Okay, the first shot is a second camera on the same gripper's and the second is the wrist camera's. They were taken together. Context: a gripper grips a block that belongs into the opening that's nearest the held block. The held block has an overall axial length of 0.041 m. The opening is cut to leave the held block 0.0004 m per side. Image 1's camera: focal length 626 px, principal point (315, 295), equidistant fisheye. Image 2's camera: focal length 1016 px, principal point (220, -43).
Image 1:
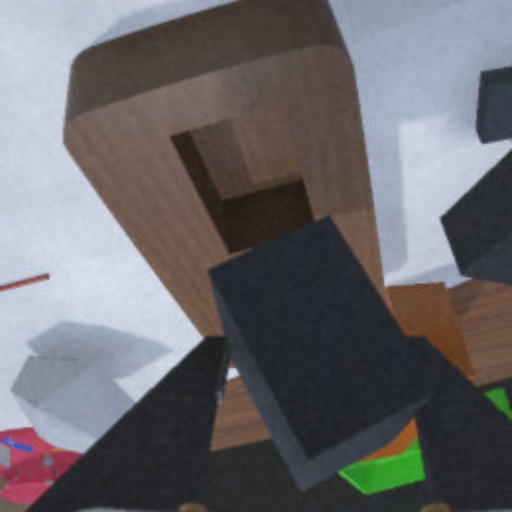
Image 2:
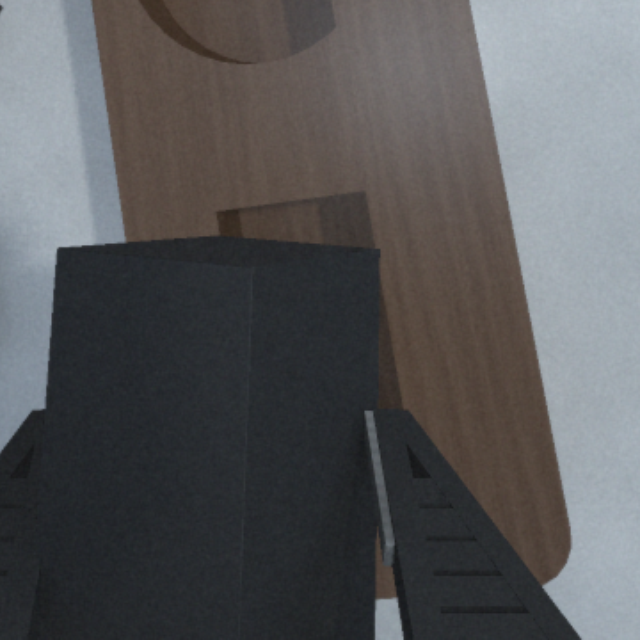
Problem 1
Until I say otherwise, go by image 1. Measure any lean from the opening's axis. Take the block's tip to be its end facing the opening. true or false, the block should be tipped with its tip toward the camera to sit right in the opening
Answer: false
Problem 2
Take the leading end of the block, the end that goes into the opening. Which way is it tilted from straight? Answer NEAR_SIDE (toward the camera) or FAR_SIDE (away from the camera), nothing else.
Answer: NEAR_SIDE
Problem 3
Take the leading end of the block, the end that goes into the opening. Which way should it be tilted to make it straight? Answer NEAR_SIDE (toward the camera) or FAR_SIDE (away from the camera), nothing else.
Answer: FAR_SIDE
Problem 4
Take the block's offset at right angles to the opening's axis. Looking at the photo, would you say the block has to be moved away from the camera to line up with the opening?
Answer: Yes
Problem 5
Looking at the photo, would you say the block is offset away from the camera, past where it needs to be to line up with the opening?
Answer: No
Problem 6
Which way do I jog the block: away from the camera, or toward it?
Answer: away
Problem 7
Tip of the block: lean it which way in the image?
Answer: Right
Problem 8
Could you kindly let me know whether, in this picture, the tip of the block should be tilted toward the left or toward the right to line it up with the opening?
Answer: The tip should be tilted toward the right.
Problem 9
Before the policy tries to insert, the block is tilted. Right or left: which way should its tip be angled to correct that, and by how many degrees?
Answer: Right, 17 degrees
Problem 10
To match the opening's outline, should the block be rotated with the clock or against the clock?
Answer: against
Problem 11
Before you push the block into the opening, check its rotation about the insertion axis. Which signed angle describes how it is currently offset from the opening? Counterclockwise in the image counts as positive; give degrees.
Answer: -10°
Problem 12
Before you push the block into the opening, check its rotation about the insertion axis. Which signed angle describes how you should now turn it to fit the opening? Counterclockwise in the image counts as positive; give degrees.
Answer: +10°
